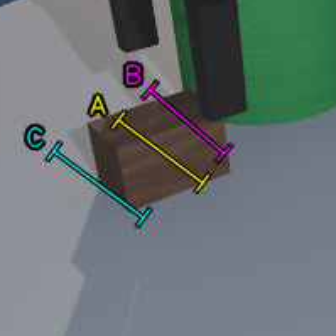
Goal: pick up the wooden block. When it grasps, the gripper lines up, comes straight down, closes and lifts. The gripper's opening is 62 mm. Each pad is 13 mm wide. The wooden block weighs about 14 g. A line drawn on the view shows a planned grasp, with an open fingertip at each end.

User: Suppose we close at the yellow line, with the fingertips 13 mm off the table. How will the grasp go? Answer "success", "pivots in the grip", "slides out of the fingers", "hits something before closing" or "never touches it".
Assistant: success
